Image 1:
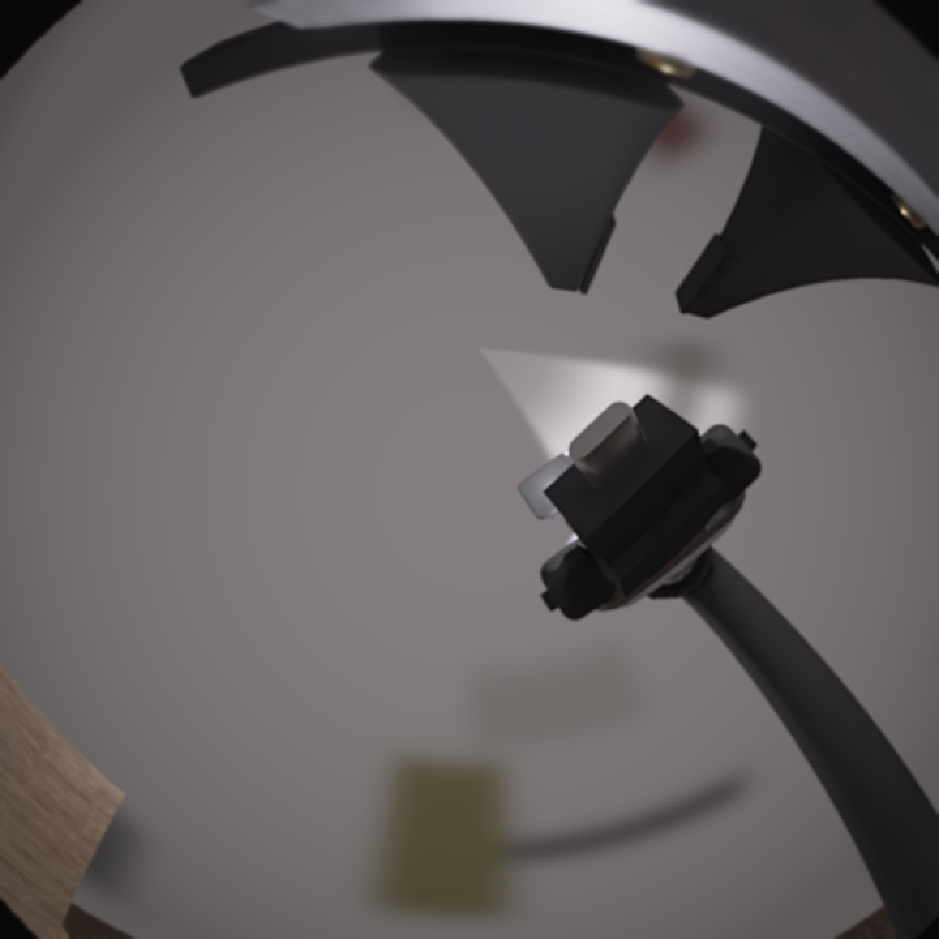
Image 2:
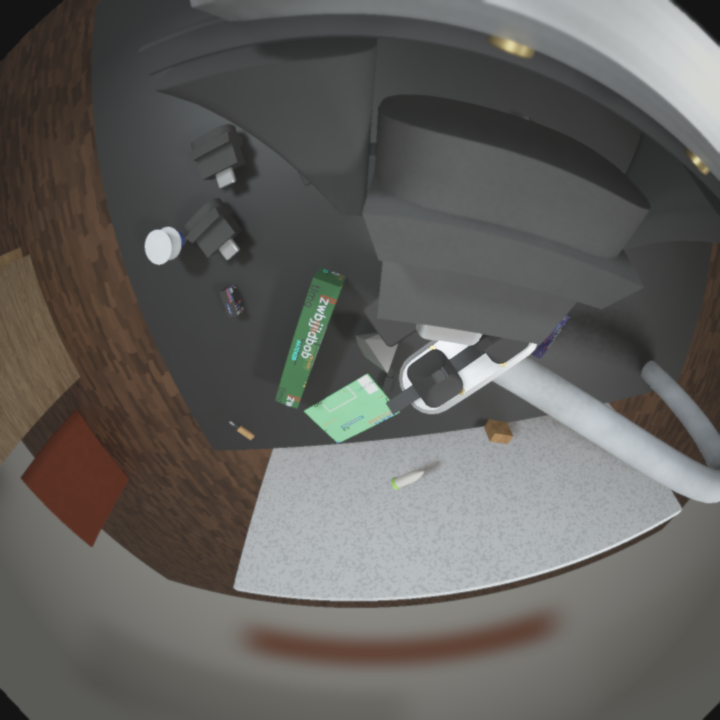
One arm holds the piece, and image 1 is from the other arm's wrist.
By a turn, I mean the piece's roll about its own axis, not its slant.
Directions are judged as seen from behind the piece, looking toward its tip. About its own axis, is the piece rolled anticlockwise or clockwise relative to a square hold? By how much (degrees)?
clockwise, 5.5 degrees
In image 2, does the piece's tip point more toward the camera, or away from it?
away
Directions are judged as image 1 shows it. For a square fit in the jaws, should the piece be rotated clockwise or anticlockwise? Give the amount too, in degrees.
clockwise, 5.5 degrees
